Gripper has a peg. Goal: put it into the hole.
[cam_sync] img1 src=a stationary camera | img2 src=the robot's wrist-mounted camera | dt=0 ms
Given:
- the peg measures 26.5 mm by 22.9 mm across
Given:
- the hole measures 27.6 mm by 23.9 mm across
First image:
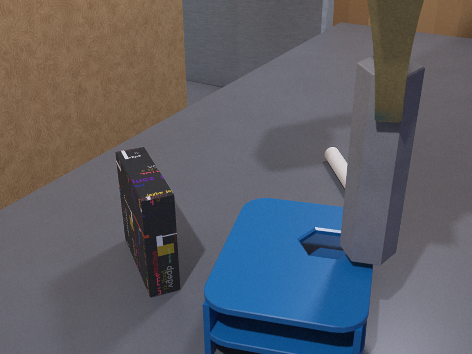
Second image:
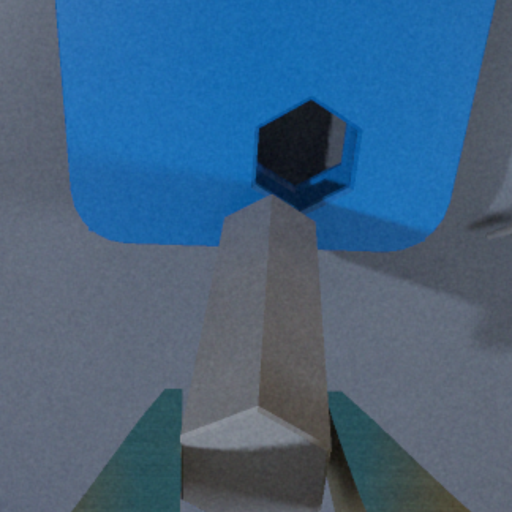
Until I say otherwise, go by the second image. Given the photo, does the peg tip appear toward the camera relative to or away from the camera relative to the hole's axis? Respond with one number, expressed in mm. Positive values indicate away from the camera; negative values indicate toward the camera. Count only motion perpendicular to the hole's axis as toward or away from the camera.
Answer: 18.1
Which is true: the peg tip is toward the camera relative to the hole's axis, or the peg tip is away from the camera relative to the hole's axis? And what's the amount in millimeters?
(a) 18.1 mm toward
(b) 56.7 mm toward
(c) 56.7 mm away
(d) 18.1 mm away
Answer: d
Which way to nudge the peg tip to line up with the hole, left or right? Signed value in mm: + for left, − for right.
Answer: -12.0
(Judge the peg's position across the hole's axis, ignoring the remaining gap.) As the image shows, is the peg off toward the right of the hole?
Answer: No
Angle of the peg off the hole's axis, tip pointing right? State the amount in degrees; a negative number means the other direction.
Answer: 3
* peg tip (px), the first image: (367, 249)
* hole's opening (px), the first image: (326, 242)
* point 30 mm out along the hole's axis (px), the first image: (330, 190)
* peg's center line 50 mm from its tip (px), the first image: (378, 158)
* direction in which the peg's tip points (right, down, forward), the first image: [0.01, 0.86, 0.51]
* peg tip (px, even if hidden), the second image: (267, 243)
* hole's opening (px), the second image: (305, 159)
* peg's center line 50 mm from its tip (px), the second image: (261, 339)
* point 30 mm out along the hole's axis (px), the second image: (314, 200)
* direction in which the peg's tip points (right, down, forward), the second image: [0.13, -0.58, 0.80]
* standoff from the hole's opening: 4.7 mm
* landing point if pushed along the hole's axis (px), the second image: (267, 236)
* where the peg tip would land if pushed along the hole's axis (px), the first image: (366, 257)
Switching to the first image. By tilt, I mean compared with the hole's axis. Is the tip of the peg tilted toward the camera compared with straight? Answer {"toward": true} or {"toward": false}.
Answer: {"toward": false}
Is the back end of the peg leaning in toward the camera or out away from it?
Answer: toward
